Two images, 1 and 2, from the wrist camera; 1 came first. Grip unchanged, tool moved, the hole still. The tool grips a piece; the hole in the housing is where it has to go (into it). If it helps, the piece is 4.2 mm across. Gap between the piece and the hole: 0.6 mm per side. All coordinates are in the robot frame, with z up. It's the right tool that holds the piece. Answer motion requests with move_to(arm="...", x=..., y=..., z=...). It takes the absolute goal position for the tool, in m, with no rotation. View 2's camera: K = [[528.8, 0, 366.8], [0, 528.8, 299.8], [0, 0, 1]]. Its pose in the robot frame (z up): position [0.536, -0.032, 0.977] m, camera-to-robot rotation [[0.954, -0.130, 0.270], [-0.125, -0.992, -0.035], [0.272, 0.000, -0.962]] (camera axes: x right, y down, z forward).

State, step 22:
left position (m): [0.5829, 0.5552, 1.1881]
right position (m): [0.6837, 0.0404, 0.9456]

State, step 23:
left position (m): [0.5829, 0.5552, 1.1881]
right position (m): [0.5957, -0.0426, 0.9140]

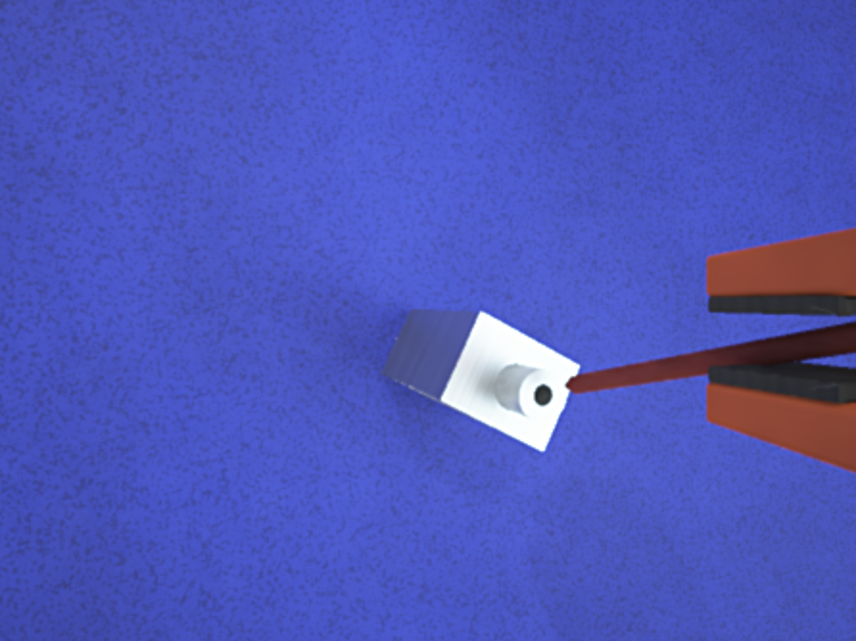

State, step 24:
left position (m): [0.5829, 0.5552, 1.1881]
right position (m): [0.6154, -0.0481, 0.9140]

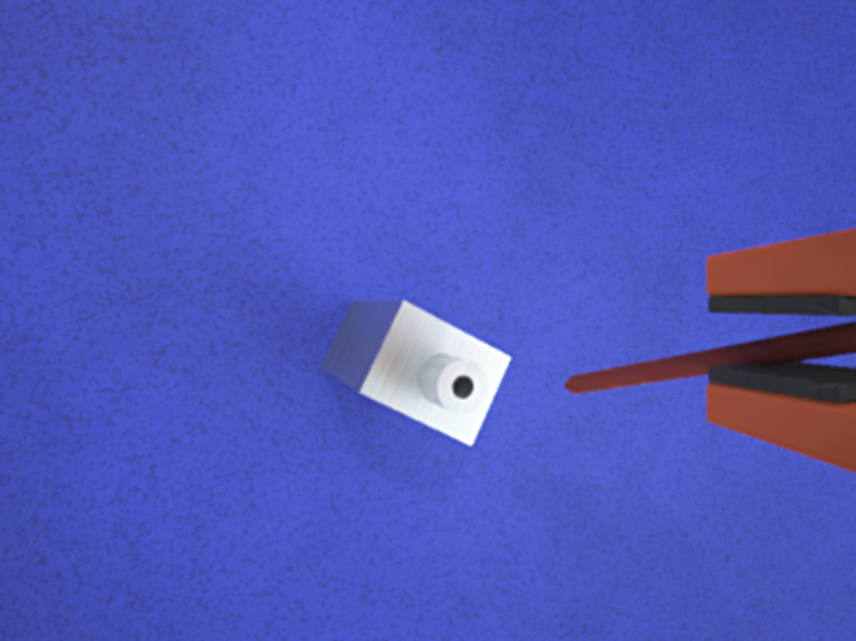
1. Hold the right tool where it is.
move_to(arm="right", x=0.6154, y=-0.0481, z=0.9140)

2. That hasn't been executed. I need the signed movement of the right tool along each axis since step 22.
[-0.0683, -0.0885, -0.0316]

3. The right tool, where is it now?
[0.6154, -0.0481, 0.9140]
